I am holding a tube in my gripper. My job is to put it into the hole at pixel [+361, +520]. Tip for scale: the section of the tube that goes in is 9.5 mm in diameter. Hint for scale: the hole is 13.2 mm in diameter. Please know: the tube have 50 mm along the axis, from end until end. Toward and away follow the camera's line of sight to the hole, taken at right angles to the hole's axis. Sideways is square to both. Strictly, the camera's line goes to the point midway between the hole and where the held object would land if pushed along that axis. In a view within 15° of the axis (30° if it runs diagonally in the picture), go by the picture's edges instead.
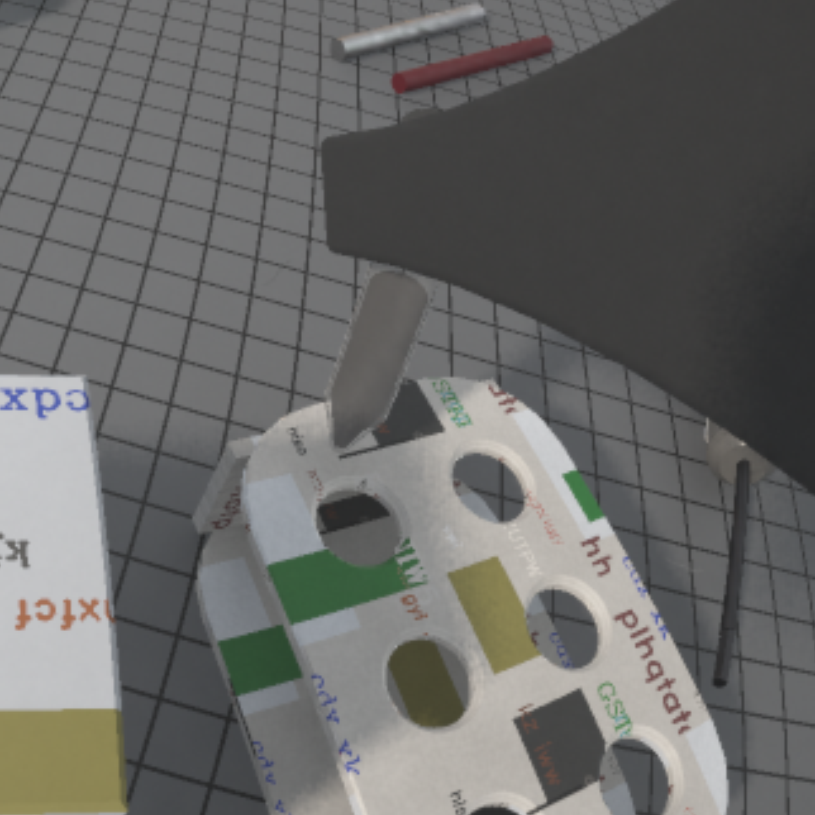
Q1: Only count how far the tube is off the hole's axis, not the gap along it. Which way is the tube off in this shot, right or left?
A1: It's off to the left.

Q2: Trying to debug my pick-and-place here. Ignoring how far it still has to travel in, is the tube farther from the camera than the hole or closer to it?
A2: Farther

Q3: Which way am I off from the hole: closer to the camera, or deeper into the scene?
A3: Deeper into the scene.

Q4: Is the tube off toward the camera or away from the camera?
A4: away from the camera

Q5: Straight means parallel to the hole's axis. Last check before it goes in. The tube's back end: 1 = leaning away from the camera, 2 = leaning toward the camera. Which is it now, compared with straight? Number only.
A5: 1

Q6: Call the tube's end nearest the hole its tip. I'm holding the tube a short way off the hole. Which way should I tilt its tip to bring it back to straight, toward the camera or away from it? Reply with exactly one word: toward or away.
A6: away

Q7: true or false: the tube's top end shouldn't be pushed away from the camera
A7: true

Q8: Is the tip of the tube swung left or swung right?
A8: It's swung right.
